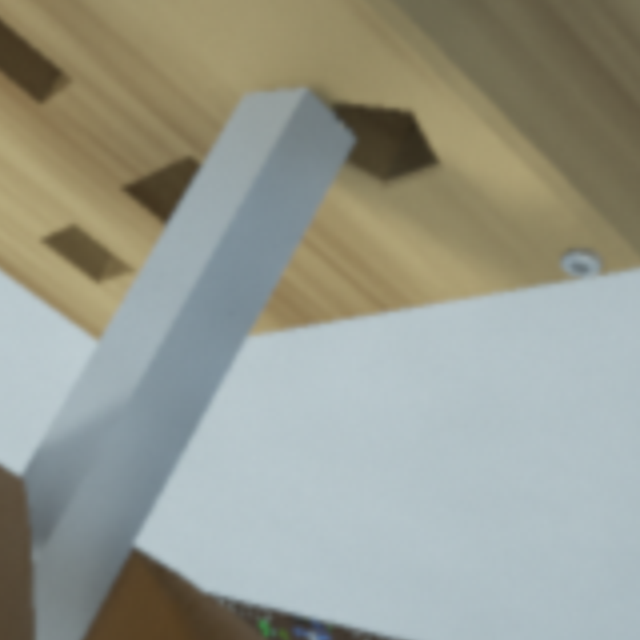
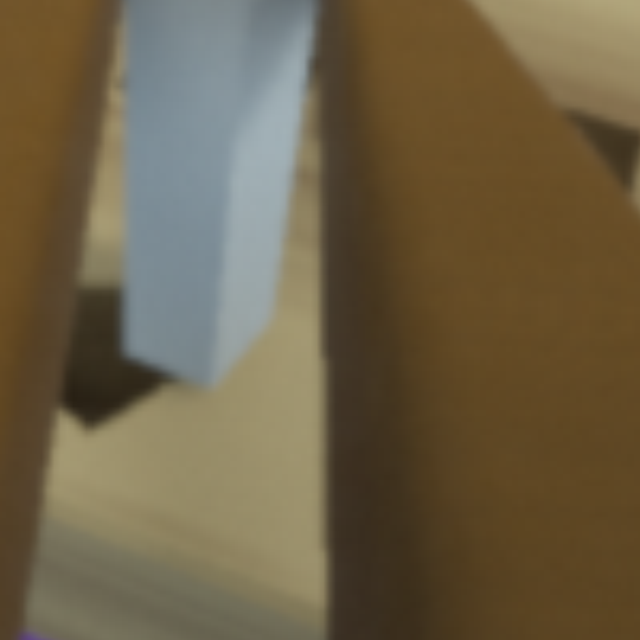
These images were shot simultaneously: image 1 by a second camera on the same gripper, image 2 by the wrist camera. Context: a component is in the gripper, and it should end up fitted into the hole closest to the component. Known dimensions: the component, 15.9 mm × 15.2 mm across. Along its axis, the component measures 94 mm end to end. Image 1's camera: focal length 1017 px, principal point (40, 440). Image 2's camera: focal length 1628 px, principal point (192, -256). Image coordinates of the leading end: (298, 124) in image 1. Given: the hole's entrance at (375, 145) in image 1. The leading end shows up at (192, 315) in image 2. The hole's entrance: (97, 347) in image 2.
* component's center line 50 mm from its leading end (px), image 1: (122, 435)
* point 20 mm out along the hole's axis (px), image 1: (315, 269)
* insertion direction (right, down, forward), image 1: [0.46, -0.86, 0.24]
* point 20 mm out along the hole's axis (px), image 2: (86, 258)
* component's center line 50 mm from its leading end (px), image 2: (209, 48)
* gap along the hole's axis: 0.5 mm
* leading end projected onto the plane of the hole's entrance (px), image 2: (192, 317)
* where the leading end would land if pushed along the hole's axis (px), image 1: (300, 121)
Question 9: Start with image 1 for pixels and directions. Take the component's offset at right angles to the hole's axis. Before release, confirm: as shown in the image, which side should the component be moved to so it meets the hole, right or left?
Right
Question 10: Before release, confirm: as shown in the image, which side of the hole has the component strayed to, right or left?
Left
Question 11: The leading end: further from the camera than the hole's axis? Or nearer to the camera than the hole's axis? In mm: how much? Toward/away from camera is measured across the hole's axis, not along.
further, 1.7 mm
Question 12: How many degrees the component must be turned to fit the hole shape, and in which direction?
17° clockwise
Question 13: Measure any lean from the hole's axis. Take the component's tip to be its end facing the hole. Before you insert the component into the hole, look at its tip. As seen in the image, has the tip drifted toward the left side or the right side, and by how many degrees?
The right side, 2 degrees
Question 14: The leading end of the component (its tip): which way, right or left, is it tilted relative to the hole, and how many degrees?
Right, 2°
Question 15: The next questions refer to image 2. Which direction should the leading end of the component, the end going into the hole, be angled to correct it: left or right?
right
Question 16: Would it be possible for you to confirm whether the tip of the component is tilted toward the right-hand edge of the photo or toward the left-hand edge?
It is tilted toward the left-hand edge.
